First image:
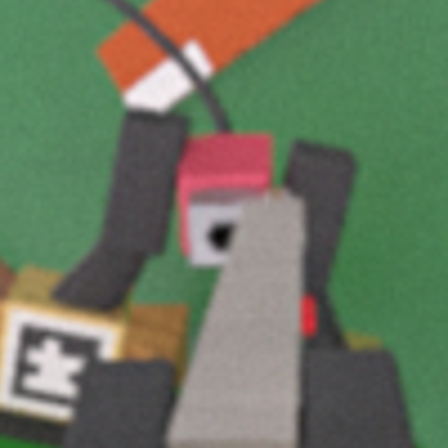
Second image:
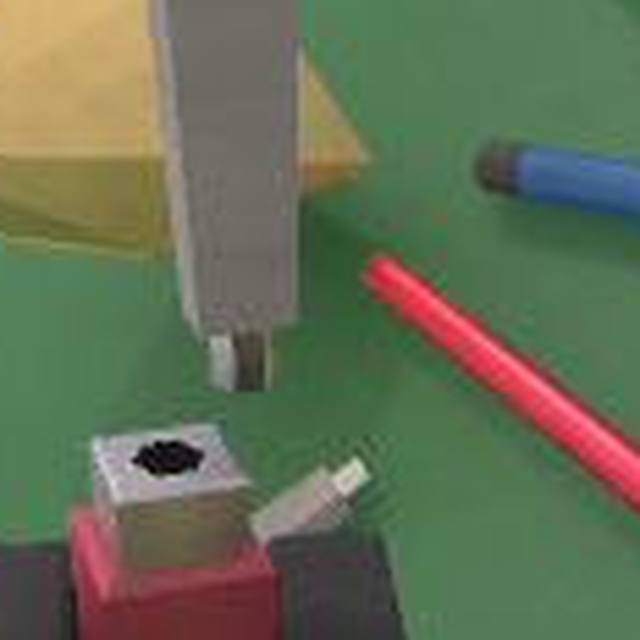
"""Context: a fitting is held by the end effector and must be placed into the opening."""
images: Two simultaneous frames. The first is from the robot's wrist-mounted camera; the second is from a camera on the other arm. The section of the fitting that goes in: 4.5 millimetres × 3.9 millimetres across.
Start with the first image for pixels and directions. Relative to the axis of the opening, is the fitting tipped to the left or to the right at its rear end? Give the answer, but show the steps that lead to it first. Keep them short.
Leading end at (277, 202)
50 mm back along its center line: (244, 408)
If it were straight, that would be at (276, 408)
The difference has a component of 32.4 px to the left
At about 10.7 px/mm, that's 32.4 / 10.7 = 3.0 mm
Its rear end leans asin(3.0 / 50) = 3° that way, so its leading end points to the right
Answer: left

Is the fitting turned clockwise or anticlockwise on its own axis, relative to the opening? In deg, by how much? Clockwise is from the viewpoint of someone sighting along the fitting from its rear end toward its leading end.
Unclear from this view: somewhere between 22° clockwise and 11° anticlockwise. I'd look again from closer, or from another side.

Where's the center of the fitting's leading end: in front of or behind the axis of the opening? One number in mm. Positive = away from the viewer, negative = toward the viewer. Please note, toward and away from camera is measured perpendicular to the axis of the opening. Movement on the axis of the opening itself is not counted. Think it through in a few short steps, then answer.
The first image: leading end at (277, 202), opening at (224, 236)
The second image: leading end at (243, 379), opening at (168, 457)
Let g be the gap along the axis, d the offset away from the first image's camera, and s the offset to the right in the first image
s ≈ 6.5 mm
In the first image it looks -4.9 mm out along the axis: 0.41 g + 0.91 d - 0.04 s = -4.9
In the second image it looks 5.5 mm out along the axis: 0.86 g - 0.51 d + 0.08 s = 5.5
Solving: g = 2.2 mm, d = -6.1 mm
Answer: -6.1

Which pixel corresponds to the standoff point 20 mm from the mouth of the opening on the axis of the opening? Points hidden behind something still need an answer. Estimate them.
(218, 306)

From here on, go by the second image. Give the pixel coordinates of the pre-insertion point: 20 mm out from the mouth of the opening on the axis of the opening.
(164, 187)

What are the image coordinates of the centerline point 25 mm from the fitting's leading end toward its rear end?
(224, 48)

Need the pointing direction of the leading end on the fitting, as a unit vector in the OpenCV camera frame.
[0.05, 0.85, 0.52]

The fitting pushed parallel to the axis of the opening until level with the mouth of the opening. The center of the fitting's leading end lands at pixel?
(242, 407)

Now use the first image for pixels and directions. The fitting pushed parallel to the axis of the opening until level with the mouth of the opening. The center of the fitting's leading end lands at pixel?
(277, 195)
